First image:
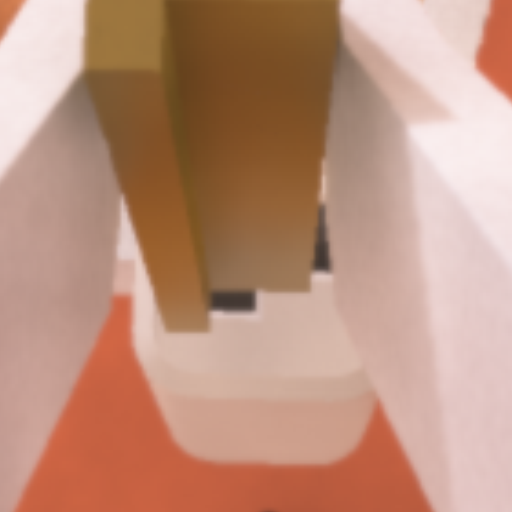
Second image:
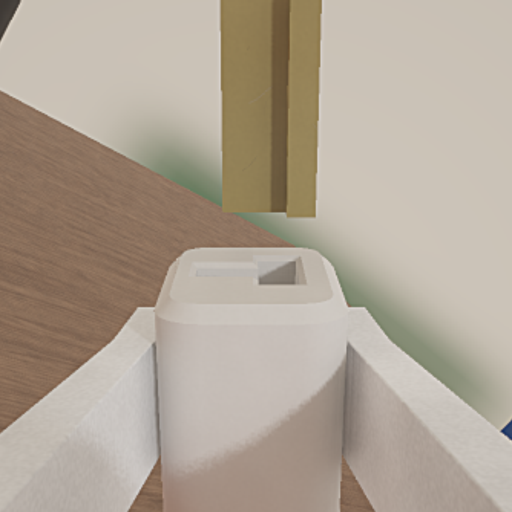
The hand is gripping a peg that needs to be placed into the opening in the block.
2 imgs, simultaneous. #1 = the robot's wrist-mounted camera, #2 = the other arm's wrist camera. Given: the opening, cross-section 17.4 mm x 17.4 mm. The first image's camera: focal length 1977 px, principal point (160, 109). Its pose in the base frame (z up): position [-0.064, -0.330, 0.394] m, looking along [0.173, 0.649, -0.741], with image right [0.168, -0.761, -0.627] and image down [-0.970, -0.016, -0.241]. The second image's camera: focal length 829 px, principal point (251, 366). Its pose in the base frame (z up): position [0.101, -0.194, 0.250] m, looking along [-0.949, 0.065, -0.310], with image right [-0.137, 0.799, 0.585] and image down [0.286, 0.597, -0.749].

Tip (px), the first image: (239, 263)
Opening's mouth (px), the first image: (273, 235)
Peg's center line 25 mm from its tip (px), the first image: (235, 213)
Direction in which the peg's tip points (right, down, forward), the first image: [0.05, 0.27, 0.96]
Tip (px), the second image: (267, 208)
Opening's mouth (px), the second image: (247, 269)
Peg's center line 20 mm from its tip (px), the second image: (268, 85)
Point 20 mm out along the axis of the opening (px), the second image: (246, 148)
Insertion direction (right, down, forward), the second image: [0.00, 0.93, 0.37]
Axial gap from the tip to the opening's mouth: 9.3 mm
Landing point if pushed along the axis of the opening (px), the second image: (267, 261)
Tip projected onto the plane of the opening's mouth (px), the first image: (240, 279)
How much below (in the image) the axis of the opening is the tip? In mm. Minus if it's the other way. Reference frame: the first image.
5.0
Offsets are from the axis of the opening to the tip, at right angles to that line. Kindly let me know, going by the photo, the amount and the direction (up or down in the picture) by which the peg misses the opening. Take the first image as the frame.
Down, 5.0 mm
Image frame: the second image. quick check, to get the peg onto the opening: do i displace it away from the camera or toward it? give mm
toward the camera, 5.2 mm
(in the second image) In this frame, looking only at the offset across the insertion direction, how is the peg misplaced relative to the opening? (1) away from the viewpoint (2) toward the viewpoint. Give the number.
1
